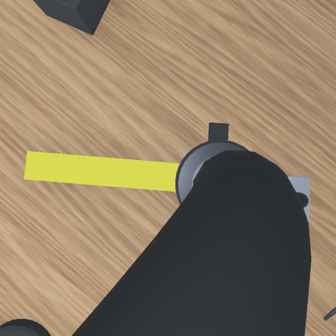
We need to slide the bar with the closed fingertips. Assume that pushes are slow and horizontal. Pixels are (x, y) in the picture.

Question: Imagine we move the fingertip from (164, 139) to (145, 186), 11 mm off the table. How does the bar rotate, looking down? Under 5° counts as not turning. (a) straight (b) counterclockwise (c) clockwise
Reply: c
